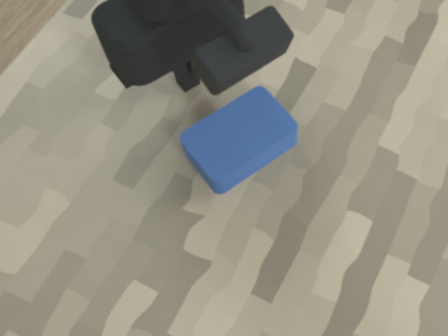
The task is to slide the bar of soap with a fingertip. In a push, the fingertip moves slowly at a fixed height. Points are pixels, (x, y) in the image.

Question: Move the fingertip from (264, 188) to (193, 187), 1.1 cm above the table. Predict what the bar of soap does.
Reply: It slides, and turns clockwise by about 20° (seen from above).
